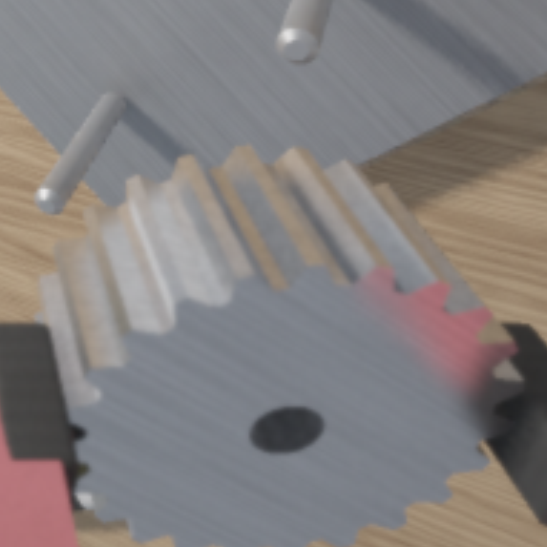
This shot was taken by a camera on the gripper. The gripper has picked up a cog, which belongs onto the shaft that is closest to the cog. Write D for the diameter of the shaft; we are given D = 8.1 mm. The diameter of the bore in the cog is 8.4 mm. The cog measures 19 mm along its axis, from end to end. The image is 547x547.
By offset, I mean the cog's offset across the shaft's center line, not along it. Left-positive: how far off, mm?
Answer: -1.0 mm

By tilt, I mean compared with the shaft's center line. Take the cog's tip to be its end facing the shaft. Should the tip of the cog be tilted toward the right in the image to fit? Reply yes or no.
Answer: yes

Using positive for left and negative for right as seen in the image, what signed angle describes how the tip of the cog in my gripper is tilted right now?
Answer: 32°

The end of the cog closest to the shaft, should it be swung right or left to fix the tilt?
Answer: It should be swung right.
